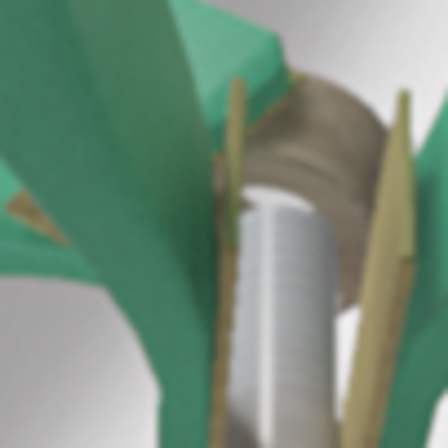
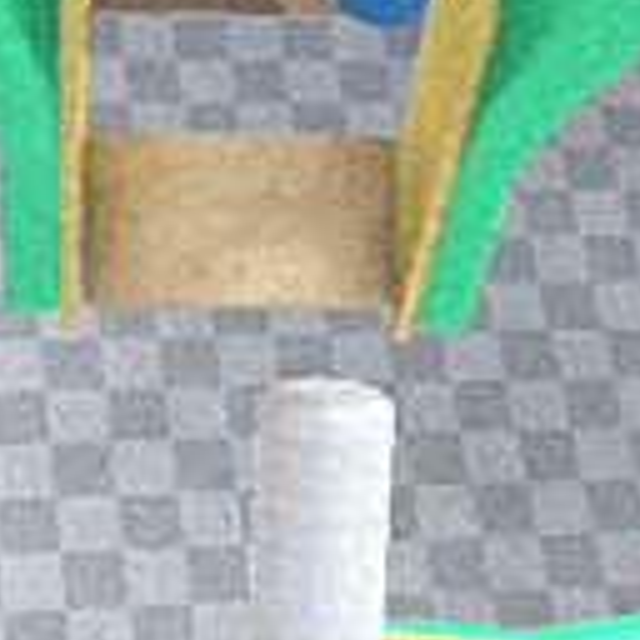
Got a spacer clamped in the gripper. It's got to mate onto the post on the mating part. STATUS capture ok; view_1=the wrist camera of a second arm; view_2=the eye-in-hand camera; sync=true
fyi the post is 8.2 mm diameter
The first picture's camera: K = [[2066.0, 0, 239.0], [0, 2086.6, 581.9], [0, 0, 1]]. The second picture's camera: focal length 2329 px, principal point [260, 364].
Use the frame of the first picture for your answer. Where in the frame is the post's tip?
[280, 240]
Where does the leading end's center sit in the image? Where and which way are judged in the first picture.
[264, 245]
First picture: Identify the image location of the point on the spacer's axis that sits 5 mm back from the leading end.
[278, 201]
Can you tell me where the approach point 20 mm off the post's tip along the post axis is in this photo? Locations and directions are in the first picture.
[281, 63]
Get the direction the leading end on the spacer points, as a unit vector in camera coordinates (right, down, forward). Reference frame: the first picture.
[-0.22, 0.78, -0.58]
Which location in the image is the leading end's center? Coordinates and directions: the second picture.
[238, 305]
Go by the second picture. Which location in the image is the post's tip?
[325, 392]
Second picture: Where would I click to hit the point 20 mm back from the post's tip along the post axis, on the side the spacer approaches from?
[340, 62]
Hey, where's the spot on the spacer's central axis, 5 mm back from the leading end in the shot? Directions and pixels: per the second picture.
[238, 220]
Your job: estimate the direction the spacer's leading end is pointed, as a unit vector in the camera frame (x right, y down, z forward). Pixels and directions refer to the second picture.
[0.00, 1.00, 0.05]
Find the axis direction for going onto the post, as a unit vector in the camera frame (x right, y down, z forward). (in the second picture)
[-0.04, 0.97, 0.24]
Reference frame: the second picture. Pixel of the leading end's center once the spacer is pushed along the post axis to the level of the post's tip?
[234, 401]
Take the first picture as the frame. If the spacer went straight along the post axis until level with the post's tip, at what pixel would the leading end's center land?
[264, 299]
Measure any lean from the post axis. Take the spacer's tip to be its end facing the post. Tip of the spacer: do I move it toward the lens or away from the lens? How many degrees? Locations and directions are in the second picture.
Away from the lens, 11°
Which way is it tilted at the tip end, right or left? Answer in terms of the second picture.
right
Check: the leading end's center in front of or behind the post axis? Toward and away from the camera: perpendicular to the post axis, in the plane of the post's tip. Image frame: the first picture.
behind
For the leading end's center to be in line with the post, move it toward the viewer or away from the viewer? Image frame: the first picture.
toward
